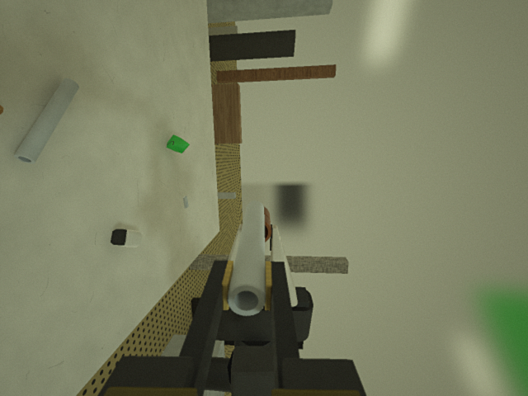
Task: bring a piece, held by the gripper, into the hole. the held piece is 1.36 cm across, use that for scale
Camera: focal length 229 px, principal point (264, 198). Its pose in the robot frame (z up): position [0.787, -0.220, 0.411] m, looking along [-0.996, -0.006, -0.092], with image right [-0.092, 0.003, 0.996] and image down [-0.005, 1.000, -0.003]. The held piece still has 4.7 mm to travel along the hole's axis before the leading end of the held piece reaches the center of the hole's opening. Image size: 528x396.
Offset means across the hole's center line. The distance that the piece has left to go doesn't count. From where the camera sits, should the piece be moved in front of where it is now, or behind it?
behind
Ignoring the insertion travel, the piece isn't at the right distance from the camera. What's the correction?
Move it farther from the camera.
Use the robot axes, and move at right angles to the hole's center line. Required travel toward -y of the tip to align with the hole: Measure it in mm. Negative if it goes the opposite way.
-20.6
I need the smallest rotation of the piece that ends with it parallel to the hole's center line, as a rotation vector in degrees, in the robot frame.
[0, 0, 0]
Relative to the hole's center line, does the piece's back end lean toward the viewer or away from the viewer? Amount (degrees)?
0°
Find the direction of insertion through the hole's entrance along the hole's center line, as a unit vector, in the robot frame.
[-0.95, -0.29, -0.09]
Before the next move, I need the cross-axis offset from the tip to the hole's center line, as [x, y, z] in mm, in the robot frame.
[-6.4, 20.6, 1.3]
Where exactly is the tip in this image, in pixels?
(255, 209)
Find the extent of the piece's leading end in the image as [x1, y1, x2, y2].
[246, 200, 264, 217]
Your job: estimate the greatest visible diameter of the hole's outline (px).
21
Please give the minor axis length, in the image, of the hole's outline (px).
19
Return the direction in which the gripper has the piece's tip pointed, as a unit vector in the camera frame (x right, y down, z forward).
[-0.01, -0.28, 0.96]
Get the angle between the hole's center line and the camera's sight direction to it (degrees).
25
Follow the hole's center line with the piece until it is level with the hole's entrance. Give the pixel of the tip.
(255, 207)
